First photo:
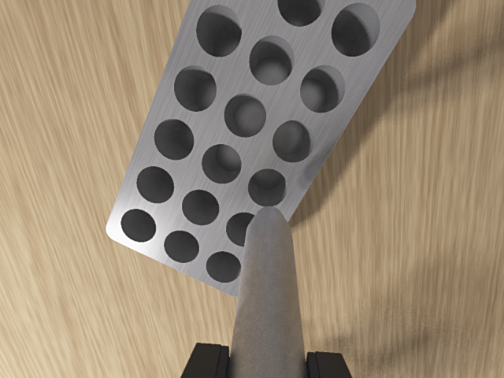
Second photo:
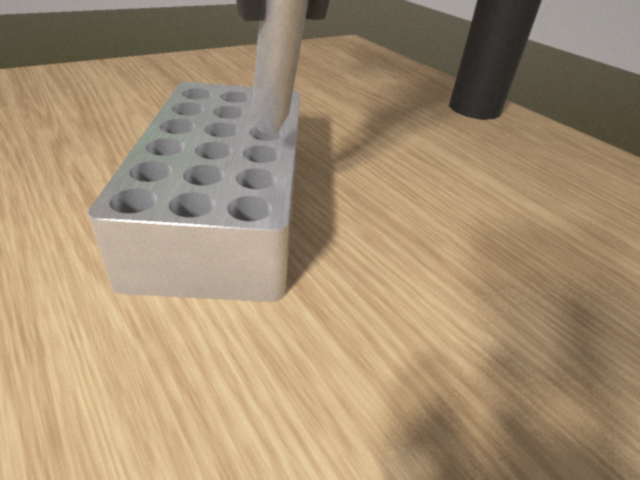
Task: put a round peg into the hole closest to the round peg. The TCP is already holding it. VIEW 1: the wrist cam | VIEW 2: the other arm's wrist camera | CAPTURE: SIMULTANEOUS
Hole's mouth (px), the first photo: x=267, y=188
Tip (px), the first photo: x=269, y=217
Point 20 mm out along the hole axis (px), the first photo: x=267, y=197
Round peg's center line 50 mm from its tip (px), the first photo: x=268, y=295
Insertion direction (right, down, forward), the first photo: [0.06, -0.27, 0.96]
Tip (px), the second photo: x=268, y=126
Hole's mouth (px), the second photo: x=261, y=153
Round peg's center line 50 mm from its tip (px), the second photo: x=277, y=57
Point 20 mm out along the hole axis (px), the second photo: x=261, y=127
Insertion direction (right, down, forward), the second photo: [-0.08, 0.77, 0.63]
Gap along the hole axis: 25 mm
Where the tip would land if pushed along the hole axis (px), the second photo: x=268, y=160
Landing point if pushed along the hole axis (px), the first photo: x=268, y=203
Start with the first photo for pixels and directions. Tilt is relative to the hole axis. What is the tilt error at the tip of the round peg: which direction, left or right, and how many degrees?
Right, 2°
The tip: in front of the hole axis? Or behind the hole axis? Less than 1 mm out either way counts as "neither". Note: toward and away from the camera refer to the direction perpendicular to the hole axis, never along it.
Behind
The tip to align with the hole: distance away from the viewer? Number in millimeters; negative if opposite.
-10
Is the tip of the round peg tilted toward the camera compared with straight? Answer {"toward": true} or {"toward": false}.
{"toward": true}
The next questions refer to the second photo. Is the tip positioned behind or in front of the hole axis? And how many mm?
In front, 9 mm
